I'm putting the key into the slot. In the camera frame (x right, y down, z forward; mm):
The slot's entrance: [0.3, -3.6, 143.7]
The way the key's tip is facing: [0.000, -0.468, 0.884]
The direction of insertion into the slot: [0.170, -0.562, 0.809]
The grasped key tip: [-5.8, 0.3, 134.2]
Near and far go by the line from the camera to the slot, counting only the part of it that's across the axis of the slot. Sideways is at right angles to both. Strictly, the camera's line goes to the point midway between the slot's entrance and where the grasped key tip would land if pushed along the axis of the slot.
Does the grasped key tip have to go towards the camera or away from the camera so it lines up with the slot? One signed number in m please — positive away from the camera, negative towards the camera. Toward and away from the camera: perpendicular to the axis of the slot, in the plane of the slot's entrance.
+0.0009
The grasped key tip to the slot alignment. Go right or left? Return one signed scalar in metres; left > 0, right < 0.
-0.0047
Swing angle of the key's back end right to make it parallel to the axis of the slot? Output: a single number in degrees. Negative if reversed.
-7.5
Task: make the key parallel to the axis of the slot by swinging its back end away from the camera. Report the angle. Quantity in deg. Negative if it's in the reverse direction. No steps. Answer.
+9.4
